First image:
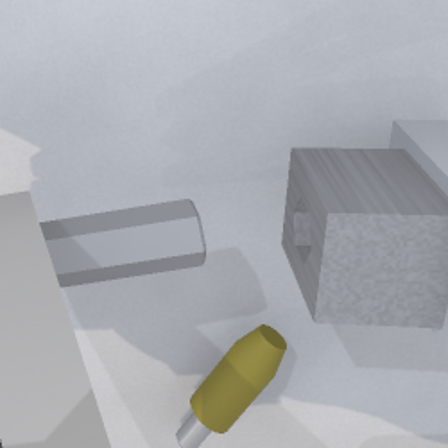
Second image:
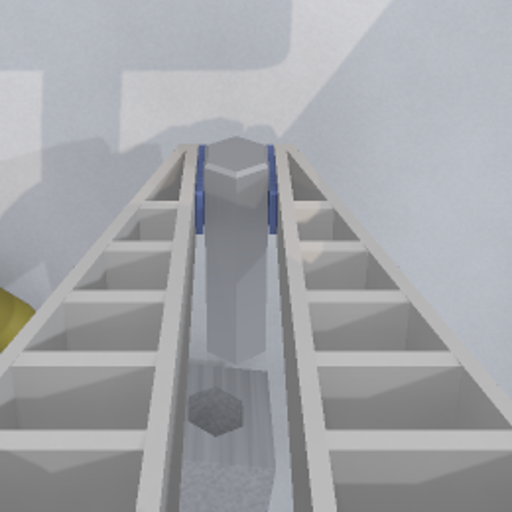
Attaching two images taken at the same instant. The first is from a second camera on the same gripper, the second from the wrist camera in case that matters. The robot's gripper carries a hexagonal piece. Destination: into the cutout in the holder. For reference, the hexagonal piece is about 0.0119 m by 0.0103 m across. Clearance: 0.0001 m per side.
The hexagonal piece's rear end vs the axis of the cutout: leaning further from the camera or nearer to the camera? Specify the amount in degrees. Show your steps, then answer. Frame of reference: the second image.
If it were straight, the hexagonal piece would be seen about 51° from end-on
It's seen about 44° from end-on
Its rear end leans 51 - 44 = 7° nearer to the camera, so its tip points further from the camera
Final answer: 7° nearer
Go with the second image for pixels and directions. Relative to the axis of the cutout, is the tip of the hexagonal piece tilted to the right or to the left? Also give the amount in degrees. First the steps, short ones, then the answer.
Tip at (236, 340)
30 mm back along its center line: (236, 202)
If it were straight, that would be at (260, 192)
The difference has a component of 22.1 px to the left
At about 5.91 px/mm, that's 22.1 / 5.91 = 3.7 mm
Its rear end leans asin(3.7 / 30) = 7° that way, so its tip points to the right
Final answer: 7° right
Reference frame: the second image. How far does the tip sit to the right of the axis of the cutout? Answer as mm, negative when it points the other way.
1.7
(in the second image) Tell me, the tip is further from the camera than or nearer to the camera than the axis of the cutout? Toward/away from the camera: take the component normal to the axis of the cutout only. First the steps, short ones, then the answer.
The second image: tip at (236, 340), cutout at (215, 410)
The first image: tip at (199, 231), cutout at (301, 230)
Let g be the gap along the axis, d the offset away from the second image's camera, and s the offset to the right in the second image
s ≈ 1.7 mm
In the second image it looks 11.5 mm out along the axis: 0.73 g + 0.68 d = 11.5
In the first image it looks 17.1 mm out along the axis: 0.97 g + 0.2 d - 0.16 s = 17.1
Solving: g = 18.5 mm, d = -3.0 mm
Final answer: nearer
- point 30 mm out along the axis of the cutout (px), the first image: (133, 225)
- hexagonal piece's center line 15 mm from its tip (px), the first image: (116, 244)
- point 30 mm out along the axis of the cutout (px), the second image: (237, 273)
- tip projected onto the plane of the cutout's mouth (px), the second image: (222, 425)
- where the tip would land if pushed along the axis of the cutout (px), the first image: (307, 234)
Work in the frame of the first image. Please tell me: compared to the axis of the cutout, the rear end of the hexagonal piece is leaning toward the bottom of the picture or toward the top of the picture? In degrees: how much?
10° down
